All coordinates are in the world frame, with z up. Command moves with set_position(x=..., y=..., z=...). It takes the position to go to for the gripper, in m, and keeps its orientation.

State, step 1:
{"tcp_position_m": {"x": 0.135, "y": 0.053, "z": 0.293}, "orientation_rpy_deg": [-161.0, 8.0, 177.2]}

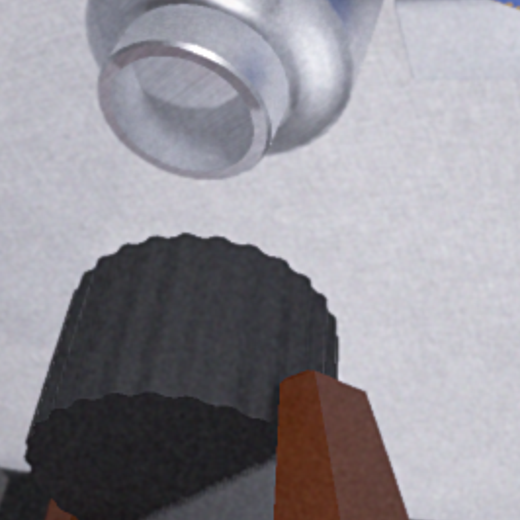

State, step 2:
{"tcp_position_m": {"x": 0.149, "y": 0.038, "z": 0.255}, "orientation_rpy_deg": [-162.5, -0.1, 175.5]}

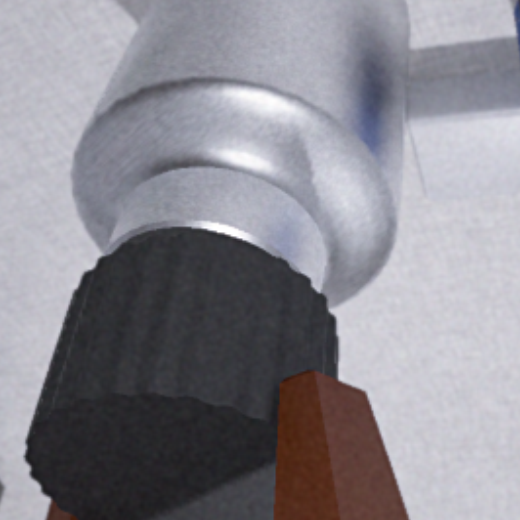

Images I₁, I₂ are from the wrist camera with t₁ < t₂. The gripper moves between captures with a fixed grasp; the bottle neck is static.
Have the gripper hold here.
set_position(x=0.149, y=0.038, z=0.255)
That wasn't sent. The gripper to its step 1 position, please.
set_position(x=0.135, y=0.053, z=0.293)
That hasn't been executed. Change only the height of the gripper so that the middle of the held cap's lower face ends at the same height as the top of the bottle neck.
set_position(x=0.149, y=0.038, z=0.249)
